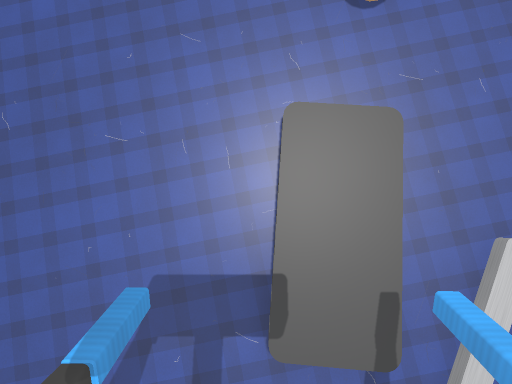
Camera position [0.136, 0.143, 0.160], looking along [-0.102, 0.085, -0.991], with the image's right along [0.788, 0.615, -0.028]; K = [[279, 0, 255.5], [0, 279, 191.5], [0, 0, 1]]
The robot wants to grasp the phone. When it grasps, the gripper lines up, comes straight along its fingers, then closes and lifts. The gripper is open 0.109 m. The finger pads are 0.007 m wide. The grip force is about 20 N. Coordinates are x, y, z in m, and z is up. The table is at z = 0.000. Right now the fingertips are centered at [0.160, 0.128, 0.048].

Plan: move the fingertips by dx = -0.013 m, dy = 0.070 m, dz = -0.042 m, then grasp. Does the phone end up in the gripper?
Yes.

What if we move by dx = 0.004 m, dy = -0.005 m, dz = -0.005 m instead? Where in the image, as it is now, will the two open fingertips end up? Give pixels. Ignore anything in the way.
[154, 310] and [427, 314]
